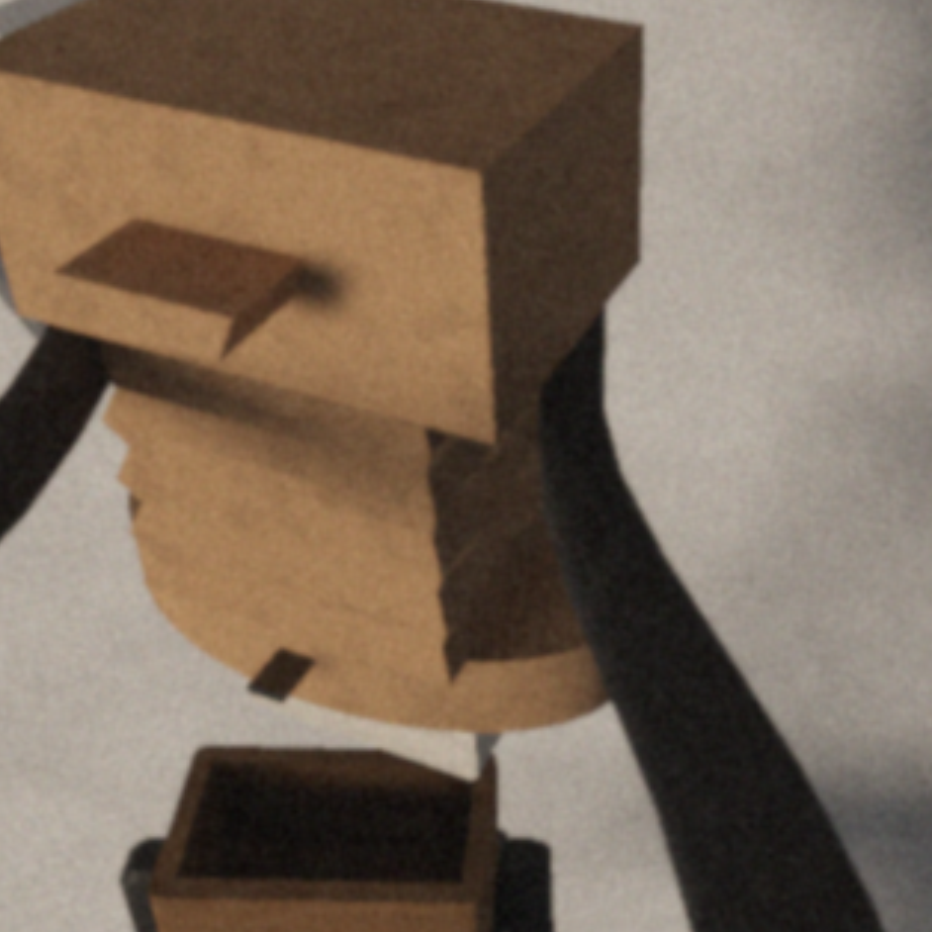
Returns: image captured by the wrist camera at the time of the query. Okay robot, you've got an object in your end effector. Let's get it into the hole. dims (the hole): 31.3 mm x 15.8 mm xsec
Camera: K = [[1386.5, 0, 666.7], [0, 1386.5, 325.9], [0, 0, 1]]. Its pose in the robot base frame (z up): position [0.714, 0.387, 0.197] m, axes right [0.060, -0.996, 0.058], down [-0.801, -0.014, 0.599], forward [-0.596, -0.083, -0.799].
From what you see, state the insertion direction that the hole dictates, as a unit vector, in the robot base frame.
[-1.00, 0.00, 0.06]
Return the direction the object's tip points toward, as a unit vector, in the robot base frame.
[-1.00, -0.03, 0.06]
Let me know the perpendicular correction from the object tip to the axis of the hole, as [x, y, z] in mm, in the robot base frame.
[0.5, 6.6, 7.1]
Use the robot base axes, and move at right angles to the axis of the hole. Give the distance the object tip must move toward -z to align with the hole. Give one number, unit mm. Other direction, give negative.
-7
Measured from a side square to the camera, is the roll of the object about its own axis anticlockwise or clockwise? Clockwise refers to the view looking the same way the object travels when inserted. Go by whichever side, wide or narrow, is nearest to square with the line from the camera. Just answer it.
Clockwise
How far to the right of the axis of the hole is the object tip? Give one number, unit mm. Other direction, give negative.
8
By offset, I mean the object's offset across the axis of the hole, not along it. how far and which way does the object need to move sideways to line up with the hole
8 mm left
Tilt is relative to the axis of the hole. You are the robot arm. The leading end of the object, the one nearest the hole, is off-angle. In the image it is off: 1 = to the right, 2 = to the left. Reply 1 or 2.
1
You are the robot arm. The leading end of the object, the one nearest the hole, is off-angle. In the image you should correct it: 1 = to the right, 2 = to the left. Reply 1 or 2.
2
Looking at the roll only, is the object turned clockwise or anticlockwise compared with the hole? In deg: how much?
Clockwise, 22°
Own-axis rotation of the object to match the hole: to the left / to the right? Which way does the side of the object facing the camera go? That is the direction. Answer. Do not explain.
Right
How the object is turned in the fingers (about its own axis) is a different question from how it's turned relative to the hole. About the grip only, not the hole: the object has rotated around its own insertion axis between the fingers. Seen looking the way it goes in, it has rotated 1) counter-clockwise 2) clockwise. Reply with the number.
2
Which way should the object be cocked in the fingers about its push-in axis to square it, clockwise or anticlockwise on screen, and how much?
anticlockwise, 22°
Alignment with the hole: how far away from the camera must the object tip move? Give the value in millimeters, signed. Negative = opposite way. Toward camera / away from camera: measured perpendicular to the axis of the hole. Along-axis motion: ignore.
-6
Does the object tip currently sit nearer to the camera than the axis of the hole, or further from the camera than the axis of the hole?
Further
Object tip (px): (392, 699)
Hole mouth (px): (332, 820)
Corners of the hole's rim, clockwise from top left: (211, 761), (476, 767), (462, 883), (174, 878)
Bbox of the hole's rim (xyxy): [174, 761, 476, 883]
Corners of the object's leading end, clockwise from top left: (320, 626), (526, 694), (473, 780), (256, 704)
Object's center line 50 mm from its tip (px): (348, 337)
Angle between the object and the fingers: 90°
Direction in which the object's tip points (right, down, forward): [-0.03, 0.83, 0.55]
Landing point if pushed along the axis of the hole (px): (397, 768)
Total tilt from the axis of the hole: 2°
